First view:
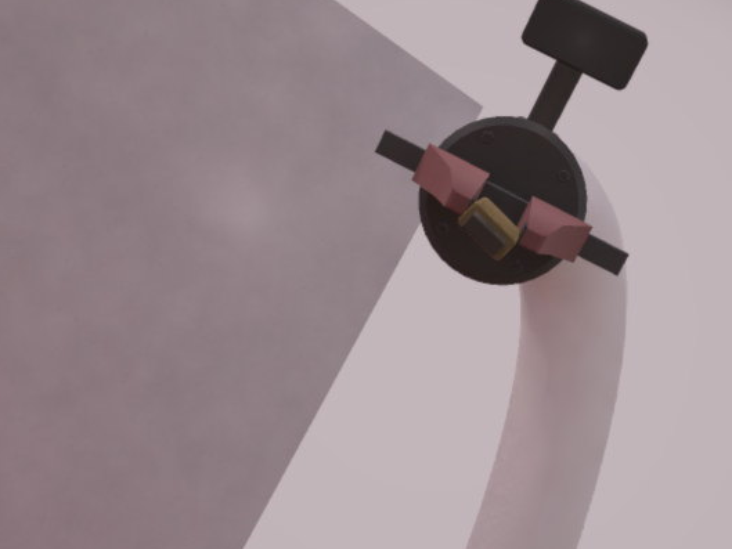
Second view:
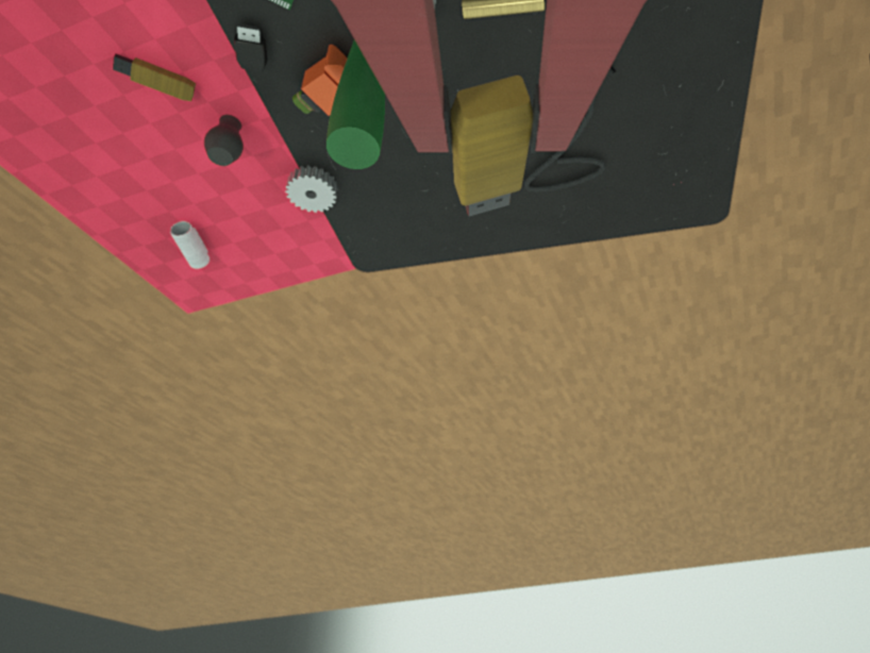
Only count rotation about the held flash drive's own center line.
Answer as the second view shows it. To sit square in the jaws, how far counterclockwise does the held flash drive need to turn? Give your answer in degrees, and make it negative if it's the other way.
-17
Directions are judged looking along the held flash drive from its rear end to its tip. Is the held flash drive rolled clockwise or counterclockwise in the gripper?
counterclockwise
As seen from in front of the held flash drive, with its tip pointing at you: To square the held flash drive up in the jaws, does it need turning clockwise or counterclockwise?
counterclockwise
